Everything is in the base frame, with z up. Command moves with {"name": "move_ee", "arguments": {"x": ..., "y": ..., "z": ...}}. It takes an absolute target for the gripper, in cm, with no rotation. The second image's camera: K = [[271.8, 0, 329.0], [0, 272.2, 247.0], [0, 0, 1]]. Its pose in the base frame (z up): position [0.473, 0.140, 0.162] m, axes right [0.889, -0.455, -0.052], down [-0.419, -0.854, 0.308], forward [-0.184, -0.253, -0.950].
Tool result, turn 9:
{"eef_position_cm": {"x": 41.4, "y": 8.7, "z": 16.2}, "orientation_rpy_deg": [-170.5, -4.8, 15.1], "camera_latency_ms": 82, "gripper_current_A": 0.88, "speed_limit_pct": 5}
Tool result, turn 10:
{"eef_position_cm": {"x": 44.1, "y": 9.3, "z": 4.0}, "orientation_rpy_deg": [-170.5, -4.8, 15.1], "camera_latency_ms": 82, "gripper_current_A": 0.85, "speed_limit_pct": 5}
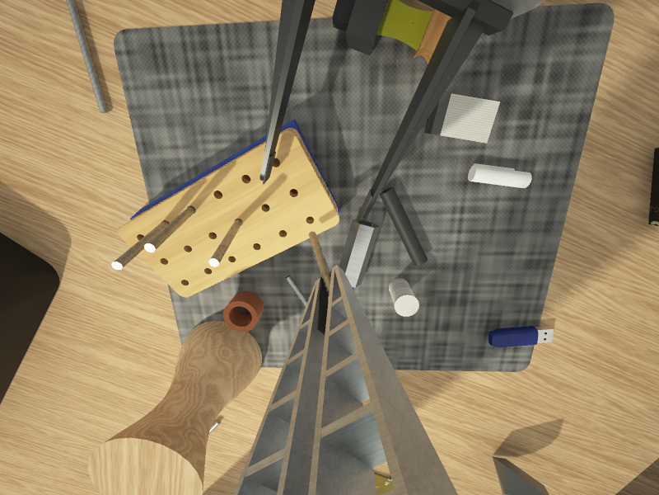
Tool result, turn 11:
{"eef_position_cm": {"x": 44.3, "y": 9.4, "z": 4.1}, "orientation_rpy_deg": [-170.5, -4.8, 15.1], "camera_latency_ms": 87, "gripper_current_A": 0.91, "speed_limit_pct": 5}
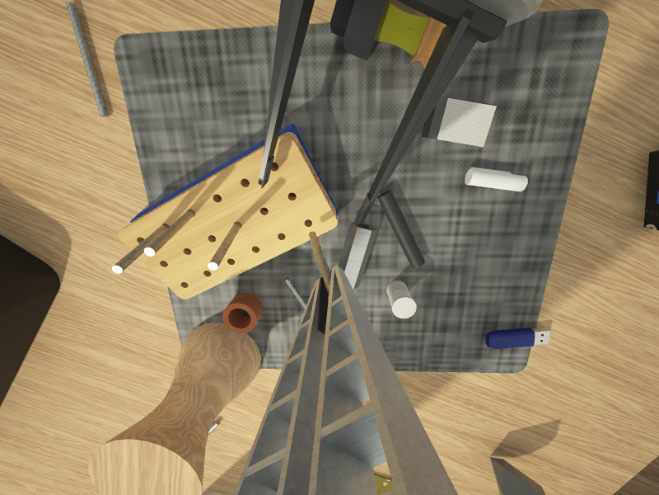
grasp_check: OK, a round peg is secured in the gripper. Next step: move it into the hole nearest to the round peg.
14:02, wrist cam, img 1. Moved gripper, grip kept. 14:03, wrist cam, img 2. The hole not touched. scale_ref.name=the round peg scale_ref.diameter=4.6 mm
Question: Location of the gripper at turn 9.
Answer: {"x": 41.4, "y": 8.7, "z": 16.2}

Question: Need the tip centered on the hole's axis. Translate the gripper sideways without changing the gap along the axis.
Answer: {"name": "move_ee", "arguments": {"x": 44.2, "y": 9.8, "z": 4.2}}
